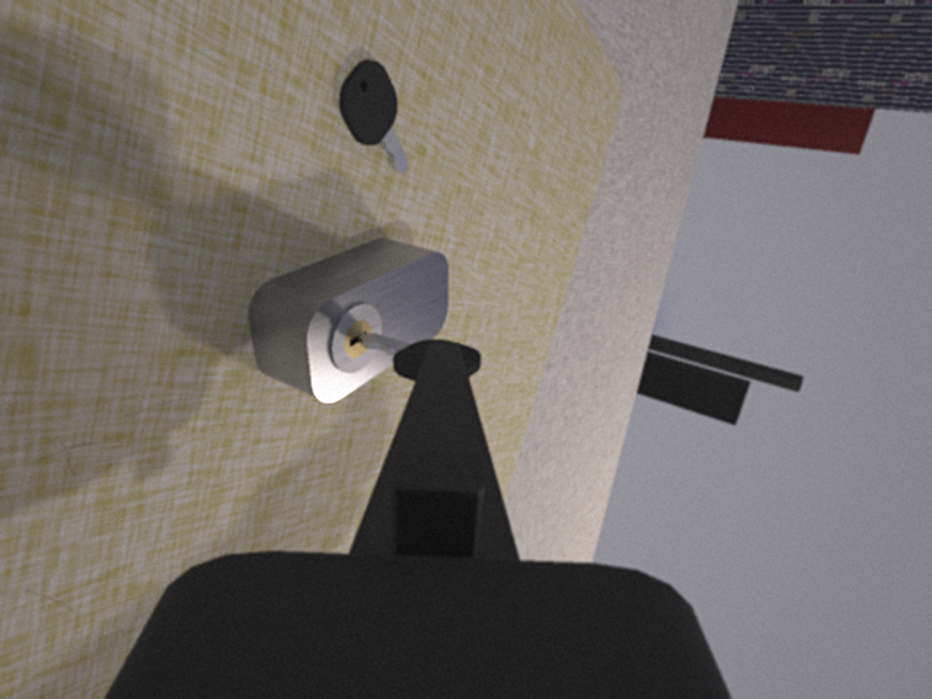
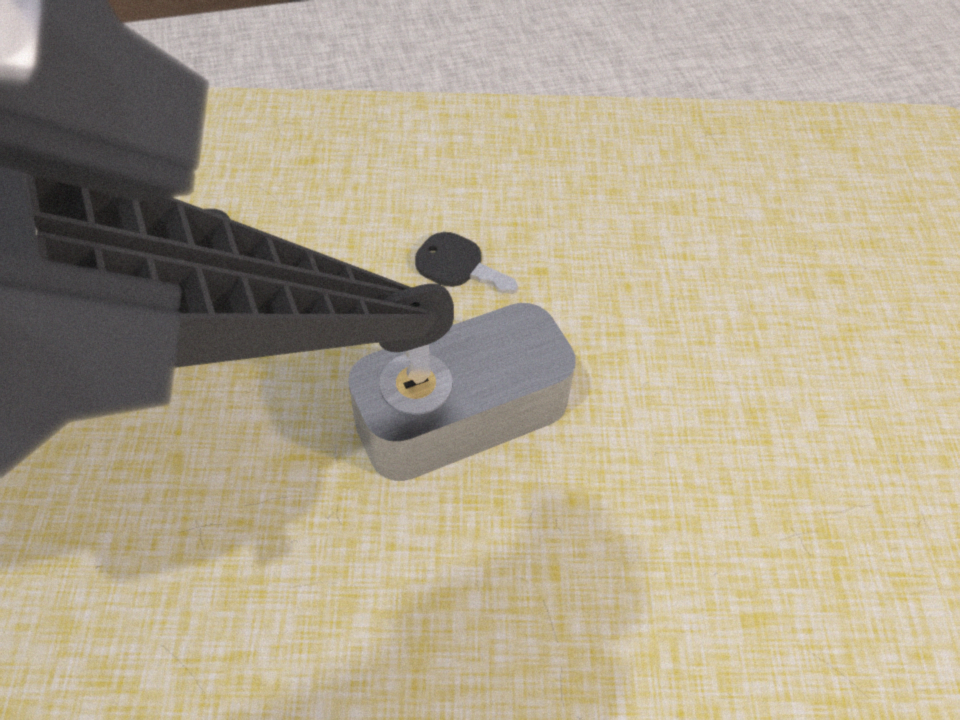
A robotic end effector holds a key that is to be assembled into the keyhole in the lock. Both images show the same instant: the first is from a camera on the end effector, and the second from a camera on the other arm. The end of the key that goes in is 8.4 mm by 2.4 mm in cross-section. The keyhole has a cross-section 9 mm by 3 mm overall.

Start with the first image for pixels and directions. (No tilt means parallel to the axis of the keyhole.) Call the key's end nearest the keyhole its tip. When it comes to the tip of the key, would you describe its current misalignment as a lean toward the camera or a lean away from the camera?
Away
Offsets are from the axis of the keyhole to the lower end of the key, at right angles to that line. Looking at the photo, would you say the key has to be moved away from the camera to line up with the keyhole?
No
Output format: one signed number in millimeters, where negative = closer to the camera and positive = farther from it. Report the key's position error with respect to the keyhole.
0.8
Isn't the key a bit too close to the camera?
No
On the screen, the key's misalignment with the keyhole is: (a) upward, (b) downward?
(a) upward
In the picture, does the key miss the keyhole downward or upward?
It misses upward in the picture.
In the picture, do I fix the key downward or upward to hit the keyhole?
Fix it downward in the picture.
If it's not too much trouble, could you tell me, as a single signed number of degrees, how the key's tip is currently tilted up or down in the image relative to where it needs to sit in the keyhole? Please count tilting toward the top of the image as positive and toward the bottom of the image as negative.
-2°
